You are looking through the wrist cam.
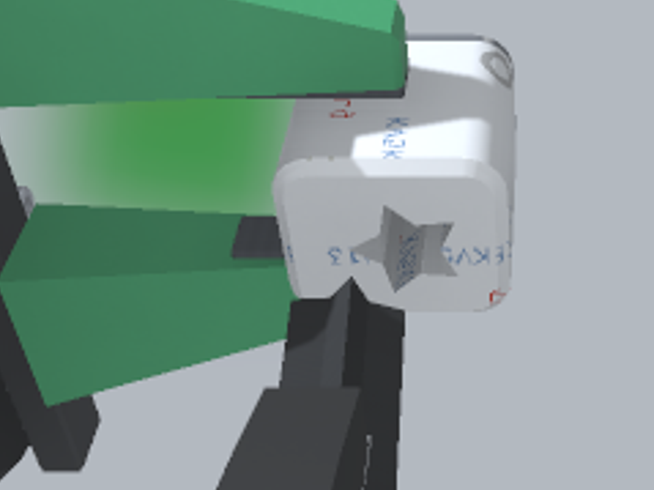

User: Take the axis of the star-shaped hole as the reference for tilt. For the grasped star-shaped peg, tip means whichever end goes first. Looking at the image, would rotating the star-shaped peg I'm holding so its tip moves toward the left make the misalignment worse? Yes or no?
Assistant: Yes
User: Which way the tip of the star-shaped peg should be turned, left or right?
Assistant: It should be turned to the right.
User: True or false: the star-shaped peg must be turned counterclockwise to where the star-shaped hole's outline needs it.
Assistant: True
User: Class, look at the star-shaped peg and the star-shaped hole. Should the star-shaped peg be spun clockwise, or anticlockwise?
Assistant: anticlockwise
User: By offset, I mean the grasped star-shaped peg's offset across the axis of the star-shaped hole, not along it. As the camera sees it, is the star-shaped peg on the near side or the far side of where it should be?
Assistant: the far side
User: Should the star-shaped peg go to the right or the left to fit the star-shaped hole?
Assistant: It should go to the right.
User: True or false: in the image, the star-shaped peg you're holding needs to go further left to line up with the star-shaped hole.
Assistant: False
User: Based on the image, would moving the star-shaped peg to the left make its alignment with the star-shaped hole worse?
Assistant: Yes
